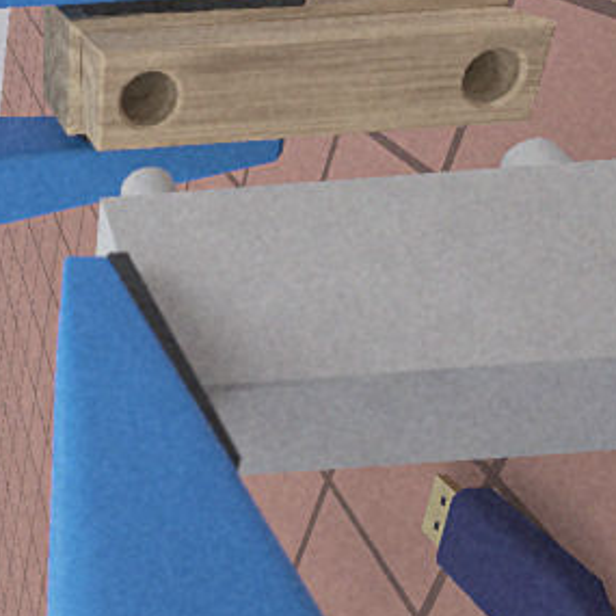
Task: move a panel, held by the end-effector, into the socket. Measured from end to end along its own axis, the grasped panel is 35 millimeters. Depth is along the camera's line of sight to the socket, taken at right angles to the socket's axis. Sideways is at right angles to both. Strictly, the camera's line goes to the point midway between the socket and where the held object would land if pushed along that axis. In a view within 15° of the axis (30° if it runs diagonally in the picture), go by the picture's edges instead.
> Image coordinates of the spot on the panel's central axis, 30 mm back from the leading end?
(479, 372)
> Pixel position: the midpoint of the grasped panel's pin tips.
(334, 171)
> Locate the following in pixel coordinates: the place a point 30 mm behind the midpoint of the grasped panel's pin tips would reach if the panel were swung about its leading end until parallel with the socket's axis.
(514, 307)
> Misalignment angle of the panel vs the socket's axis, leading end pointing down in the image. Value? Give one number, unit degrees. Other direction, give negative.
-11
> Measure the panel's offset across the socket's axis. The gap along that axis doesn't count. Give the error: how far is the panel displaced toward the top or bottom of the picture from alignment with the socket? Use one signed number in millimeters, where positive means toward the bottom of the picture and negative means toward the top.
+6.7 mm
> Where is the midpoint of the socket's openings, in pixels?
(323, 88)
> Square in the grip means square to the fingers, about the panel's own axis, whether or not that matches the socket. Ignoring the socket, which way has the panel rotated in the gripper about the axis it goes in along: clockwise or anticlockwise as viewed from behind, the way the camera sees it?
anticlockwise
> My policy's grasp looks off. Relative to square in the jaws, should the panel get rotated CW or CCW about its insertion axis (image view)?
CW
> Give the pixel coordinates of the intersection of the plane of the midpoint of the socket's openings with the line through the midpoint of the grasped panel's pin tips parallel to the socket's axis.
(289, 137)
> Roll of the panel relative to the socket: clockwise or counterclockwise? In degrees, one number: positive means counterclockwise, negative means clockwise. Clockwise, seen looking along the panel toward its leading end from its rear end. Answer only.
1
